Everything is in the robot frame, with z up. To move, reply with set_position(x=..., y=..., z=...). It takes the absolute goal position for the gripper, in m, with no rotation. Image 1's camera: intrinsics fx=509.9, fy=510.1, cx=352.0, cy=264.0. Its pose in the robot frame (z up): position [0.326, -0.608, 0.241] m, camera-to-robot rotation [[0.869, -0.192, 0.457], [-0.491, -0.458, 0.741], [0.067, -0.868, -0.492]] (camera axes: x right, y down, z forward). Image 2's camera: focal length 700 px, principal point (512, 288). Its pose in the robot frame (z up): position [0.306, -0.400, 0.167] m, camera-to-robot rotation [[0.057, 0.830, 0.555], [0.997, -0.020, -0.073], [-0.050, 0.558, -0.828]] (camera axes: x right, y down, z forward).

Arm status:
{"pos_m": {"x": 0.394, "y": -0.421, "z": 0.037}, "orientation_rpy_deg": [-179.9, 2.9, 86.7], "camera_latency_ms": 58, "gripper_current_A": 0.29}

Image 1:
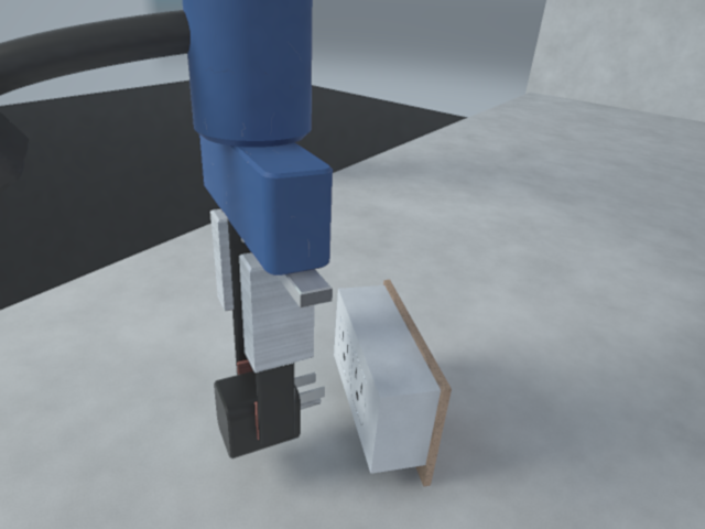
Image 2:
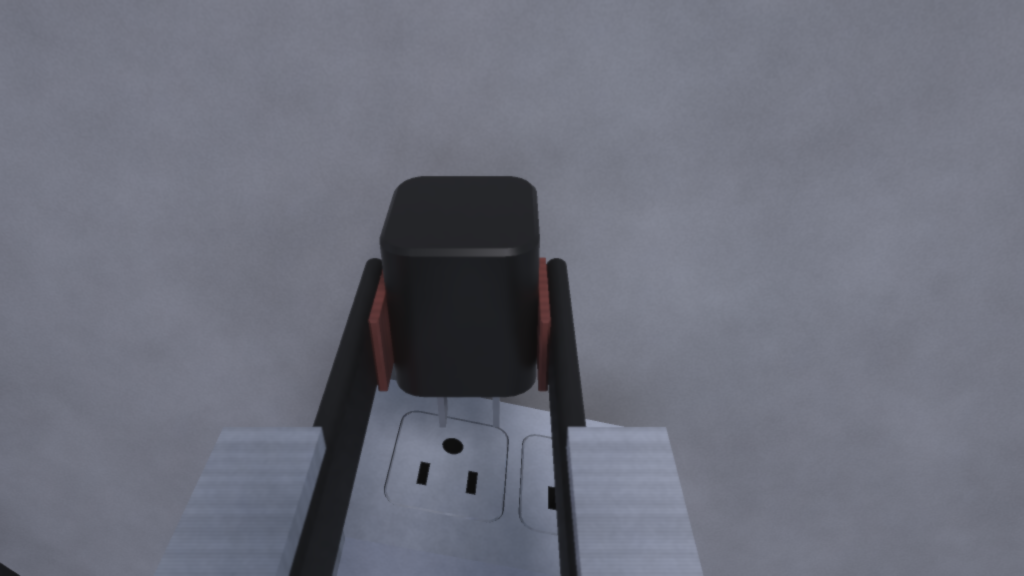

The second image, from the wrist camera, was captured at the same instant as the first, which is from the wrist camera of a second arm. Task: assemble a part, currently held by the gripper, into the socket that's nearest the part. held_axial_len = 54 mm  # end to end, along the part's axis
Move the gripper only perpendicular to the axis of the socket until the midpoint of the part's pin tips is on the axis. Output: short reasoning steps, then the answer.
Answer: Now at {"x": 0.394, "y": -0.421, "z": 0.037}
Move by {"x": 0.000, "y": -0.001, "z": 0.001}
x: 0.394 + 0.000 = 0.394
y: -0.421 - 0.001 = -0.422
z: 0.037 + 0.001 = 0.038
Final answer: set_position(x=0.394, y=-0.422, z=0.038)
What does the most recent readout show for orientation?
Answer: [-179.9, 2.9, 86.7]
